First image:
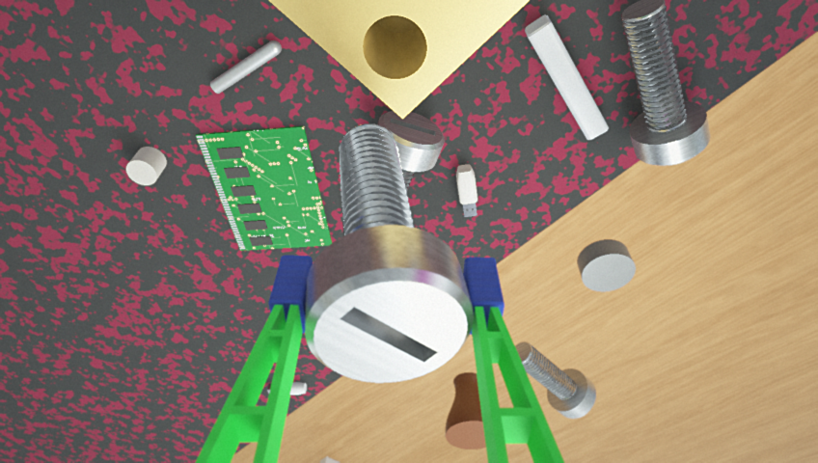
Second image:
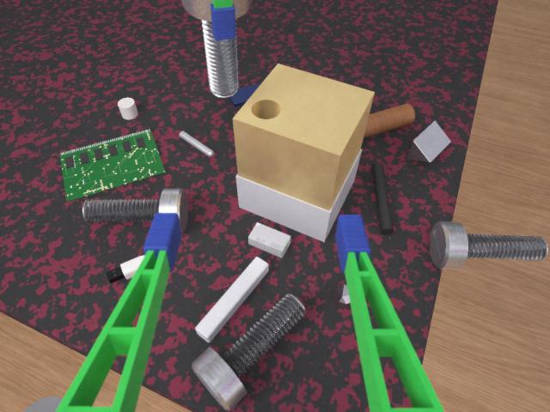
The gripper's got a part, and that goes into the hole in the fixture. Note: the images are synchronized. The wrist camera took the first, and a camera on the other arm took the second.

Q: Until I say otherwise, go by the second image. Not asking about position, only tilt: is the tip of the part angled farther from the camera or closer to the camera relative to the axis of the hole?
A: farther

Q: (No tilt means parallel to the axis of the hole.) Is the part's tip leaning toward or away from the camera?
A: It's leaning away from the camera.
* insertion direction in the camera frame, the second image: [0.00, 0.61, 0.79]
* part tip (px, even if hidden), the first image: (368, 148)
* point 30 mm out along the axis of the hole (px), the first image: (391, 87)
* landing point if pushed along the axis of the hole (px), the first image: (372, 122)
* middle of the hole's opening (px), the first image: (395, 48)

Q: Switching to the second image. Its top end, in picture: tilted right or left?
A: right

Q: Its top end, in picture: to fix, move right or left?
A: left
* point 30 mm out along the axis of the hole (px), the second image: (265, 73)

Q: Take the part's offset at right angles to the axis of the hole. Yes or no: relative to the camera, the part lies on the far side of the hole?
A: Yes
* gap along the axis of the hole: 18.4 mm
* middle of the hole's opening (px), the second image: (266, 109)
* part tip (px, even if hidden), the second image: (224, 88)
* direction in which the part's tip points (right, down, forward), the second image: [-0.05, 0.50, 0.87]
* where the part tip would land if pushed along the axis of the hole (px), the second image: (226, 109)

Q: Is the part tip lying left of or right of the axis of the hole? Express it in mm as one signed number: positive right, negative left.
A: -28.7
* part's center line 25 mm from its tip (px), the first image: (373, 190)
